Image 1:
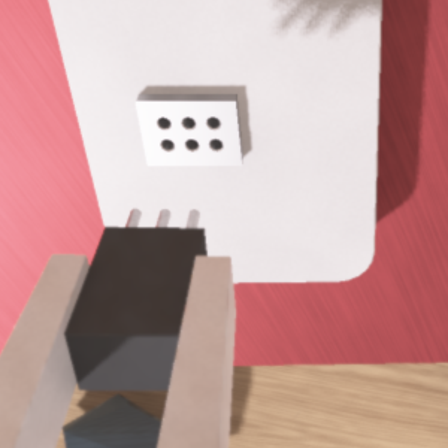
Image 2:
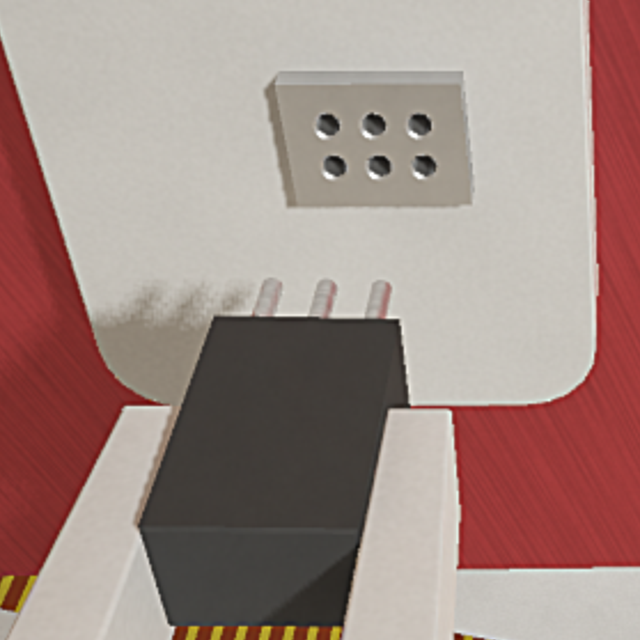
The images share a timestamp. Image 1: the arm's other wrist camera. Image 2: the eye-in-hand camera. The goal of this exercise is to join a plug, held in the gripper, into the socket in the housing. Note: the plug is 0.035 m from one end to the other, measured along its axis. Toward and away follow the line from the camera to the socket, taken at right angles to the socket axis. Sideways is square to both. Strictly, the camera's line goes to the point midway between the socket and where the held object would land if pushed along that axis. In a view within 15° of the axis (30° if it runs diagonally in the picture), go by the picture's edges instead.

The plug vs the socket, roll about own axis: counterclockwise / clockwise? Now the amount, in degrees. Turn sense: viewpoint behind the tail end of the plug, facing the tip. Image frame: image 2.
Clockwise, 2°

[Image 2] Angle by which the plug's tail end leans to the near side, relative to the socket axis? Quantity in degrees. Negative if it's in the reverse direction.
-2

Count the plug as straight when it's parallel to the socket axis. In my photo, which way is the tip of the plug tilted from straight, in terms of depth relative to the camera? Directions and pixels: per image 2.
Toward the camera
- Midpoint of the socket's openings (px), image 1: (190, 134)
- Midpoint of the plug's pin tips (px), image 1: (167, 225)
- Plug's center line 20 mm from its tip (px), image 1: (147, 296)
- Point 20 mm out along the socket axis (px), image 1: (176, 187)
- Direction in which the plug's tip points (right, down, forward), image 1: [-0.04, -0.63, 0.77]
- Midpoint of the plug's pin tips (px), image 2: (330, 309)
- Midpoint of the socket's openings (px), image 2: (376, 146)
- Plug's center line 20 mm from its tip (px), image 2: (294, 448)
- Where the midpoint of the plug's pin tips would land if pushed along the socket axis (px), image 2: (375, 147)
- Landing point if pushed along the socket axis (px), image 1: (190, 134)
